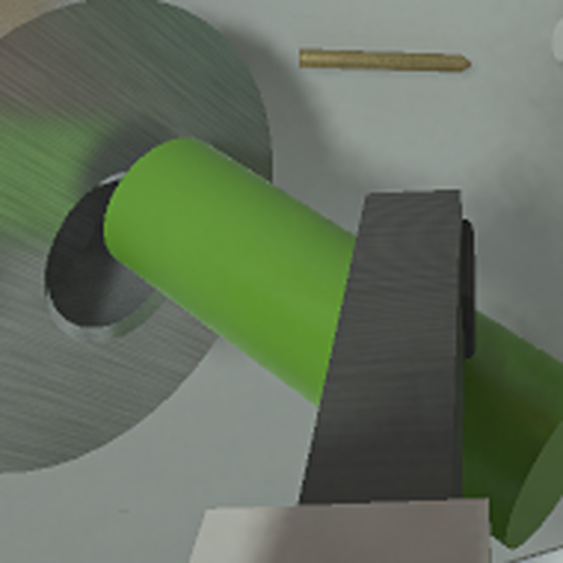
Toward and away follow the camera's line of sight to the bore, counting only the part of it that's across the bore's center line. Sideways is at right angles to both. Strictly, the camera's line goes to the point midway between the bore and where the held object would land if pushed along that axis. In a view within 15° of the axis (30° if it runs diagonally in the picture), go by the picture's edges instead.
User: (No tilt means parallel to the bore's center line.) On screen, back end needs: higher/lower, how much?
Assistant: Higher, 10°

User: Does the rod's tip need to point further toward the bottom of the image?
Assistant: Yes

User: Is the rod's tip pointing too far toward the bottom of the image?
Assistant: No

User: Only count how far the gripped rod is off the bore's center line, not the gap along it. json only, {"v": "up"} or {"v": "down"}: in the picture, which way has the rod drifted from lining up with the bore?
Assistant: {"v": "up"}

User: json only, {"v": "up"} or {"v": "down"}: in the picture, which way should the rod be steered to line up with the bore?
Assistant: {"v": "down"}

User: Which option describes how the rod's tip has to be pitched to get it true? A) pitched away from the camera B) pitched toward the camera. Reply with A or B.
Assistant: A

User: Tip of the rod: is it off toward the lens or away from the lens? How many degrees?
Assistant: Toward the lens, 5°
